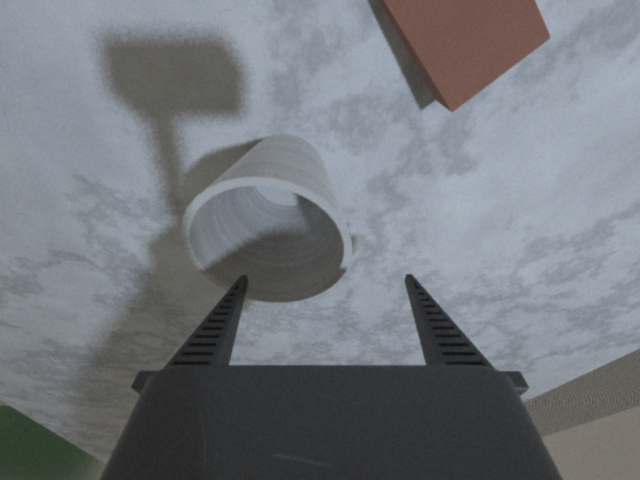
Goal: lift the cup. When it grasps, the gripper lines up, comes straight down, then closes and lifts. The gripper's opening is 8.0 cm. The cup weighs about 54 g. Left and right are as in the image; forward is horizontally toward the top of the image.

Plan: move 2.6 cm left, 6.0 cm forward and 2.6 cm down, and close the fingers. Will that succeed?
No.

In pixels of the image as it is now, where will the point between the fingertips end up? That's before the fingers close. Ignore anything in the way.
(267, 139)

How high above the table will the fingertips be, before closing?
4.9 cm

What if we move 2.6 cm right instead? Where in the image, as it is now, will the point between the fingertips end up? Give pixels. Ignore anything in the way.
(376, 278)

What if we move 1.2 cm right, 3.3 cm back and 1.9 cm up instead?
(348, 345)
